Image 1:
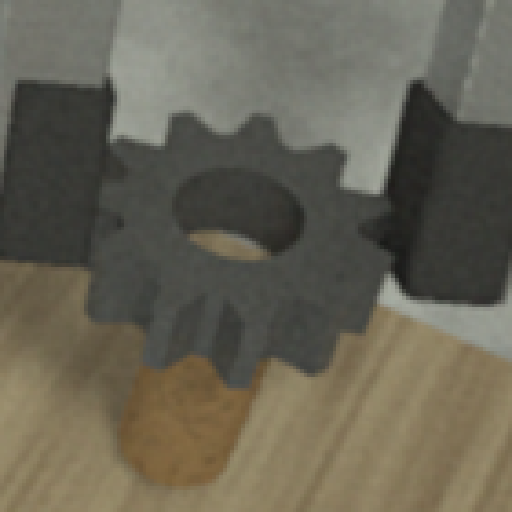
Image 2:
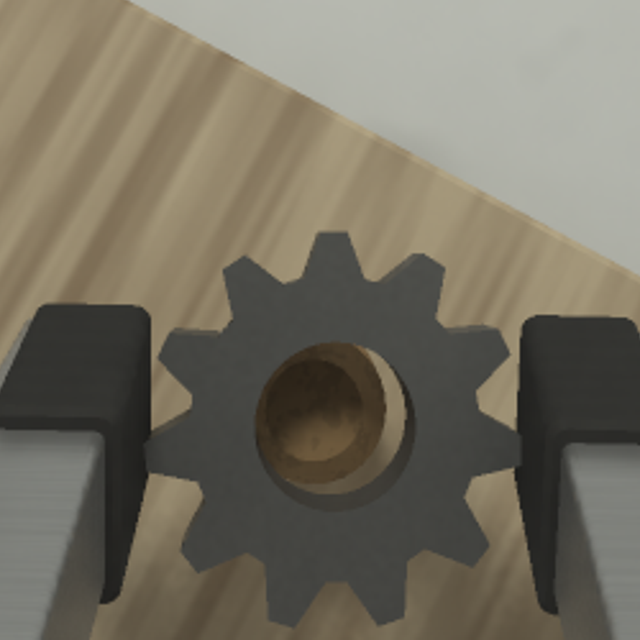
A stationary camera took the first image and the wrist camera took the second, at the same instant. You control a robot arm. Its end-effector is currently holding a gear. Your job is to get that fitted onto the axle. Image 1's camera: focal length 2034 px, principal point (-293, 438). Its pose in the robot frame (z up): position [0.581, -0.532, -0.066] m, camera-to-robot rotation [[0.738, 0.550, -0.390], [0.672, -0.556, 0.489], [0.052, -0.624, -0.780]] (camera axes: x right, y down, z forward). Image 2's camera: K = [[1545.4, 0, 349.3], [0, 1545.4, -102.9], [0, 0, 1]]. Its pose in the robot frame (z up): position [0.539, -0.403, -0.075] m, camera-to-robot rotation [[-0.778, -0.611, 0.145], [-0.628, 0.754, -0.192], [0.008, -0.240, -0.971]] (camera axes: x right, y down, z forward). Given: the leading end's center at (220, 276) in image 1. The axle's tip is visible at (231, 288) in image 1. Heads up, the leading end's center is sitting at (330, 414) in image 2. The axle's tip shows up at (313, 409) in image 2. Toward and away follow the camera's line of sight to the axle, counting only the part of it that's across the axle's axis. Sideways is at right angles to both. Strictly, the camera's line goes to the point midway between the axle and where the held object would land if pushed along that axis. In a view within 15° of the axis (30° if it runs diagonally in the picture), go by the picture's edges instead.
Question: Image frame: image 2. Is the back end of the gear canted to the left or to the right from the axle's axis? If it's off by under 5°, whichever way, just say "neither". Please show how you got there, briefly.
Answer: Leading end at (330, 414)
10 mm back along its center line: (336, 428)
If it were straight, that would be at (329, 425)
The difference has a component of 6.8 px to the right
At about 13.42 px/mm, that's 6.8 / 13.42 = 0.5 mm
Its back end leans asin(0.5 / 10) = 3° that way, so its leading end points to the left
=> neither

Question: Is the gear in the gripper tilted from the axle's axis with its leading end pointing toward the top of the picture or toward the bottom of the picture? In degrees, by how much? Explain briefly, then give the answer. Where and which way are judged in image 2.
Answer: Leading end at (330, 414)
10 mm back along its center line: (336, 428)
If it were straight, that would be at (329, 425)
The difference has a component of 2.3 px toward the bottom of the picture
At about 14.13 px/mm, that's 2.3 / 14.13 = 0.2 mm
Its back end leans asin(0.2 / 10) = 1° that way, so its leading end points toward the top of the picture
=> 1° up

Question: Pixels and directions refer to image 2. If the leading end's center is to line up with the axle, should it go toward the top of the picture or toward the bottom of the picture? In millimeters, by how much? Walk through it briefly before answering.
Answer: Leading end at (330, 414), axle at (313, 409)
Gap along the axis ≈ 1.3 mm
Pushed straight on, it lands at (330, 413)
Its miss has a component of 3.3 px toward the bottom of the picture
Scale that way ≈ 12.87 px/mm
Offset = 3.3 / 12.87 = 0.3 mm
=> 0.3 mm up

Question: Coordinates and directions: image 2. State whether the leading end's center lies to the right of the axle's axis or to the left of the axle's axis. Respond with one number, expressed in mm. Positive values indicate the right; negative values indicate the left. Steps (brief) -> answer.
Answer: Leading end at (330, 414), axle at (313, 409)
Gap along the axis ≈ 1.3 mm
Pushed straight on, it lands at (330, 413)
Its miss has a component of 16.4 px to the right
Scale that way ≈ 12.25 px/mm
Offset = 16.4 / 12.25 = 1.3 mm
=> 1.3
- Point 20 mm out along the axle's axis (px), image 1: (288, 135)
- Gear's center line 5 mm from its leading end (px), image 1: (231, 239)
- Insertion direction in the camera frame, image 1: [-0.05, 0.62, 0.78]
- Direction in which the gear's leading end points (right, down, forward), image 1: [0.00, 0.64, 0.77]
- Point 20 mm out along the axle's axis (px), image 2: (309, 433)
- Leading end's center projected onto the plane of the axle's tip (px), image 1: (217, 285)

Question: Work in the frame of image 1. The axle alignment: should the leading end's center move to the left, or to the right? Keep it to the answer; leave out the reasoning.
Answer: Right

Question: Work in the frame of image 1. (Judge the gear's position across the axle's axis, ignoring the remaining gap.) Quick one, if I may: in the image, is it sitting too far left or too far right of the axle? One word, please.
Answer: left
